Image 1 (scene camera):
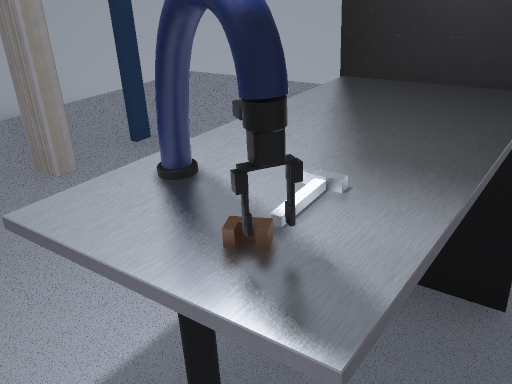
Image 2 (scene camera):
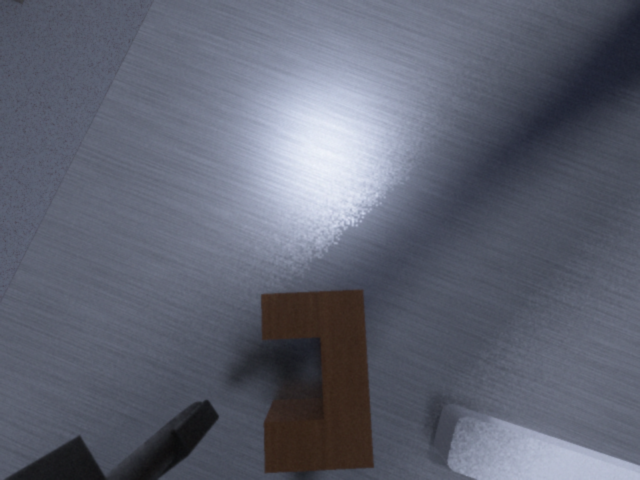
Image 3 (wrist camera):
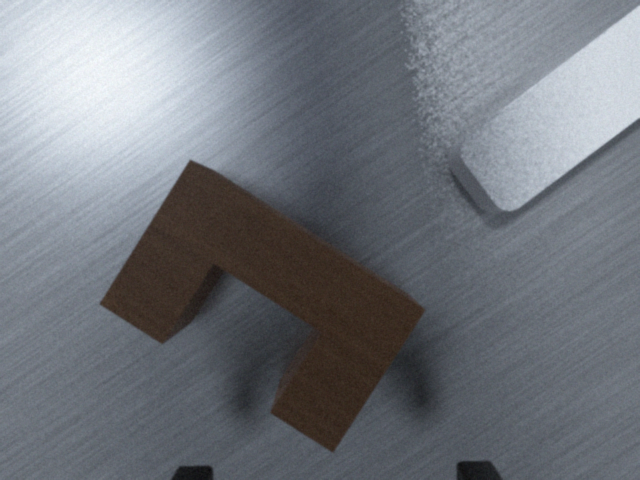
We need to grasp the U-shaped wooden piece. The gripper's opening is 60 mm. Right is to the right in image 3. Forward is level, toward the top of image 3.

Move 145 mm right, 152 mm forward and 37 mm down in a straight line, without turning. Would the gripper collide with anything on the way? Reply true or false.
true
